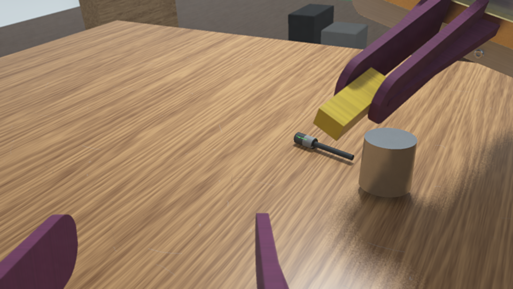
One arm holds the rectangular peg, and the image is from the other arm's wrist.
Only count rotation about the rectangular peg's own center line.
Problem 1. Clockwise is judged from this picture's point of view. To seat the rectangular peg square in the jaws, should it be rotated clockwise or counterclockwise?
Counterclockwise
